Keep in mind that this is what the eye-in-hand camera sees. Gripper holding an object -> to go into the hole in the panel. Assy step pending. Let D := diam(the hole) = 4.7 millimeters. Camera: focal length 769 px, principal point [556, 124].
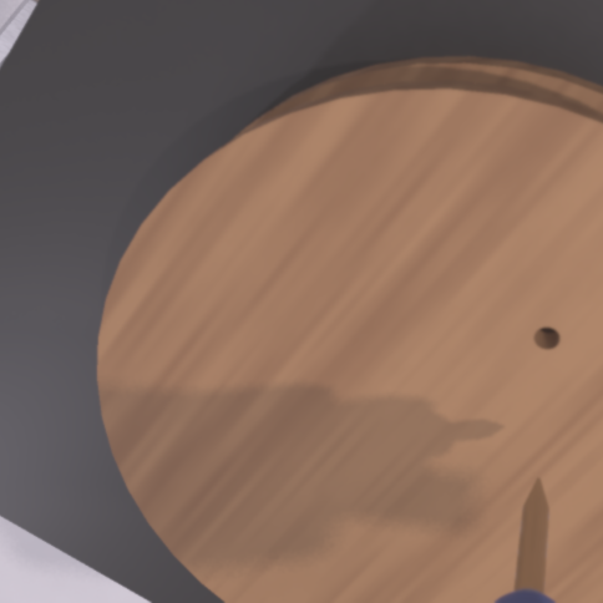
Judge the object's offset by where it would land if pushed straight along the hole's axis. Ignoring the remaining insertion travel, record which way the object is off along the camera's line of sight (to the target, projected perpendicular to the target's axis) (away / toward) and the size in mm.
Away, 18.2 mm

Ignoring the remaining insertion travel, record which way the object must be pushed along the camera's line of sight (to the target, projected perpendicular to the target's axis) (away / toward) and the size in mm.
Toward, 18.2 mm

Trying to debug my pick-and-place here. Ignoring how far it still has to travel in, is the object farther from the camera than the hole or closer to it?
Farther
